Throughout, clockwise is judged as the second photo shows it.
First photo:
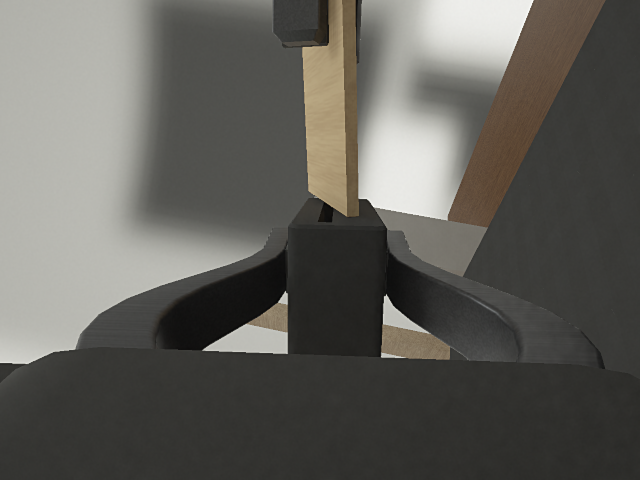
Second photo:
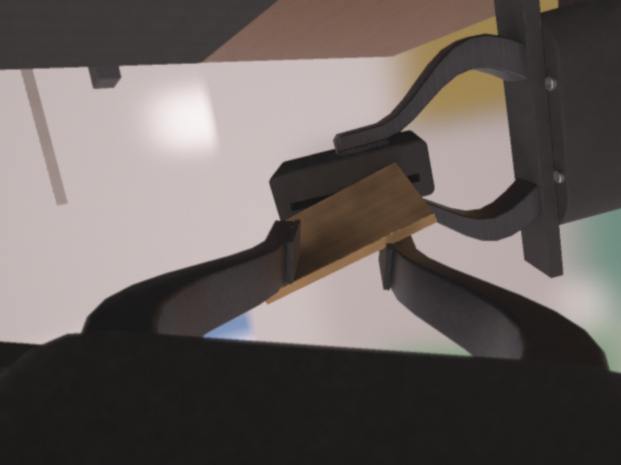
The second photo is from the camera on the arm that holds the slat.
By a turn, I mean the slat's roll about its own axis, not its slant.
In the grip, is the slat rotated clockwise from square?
no
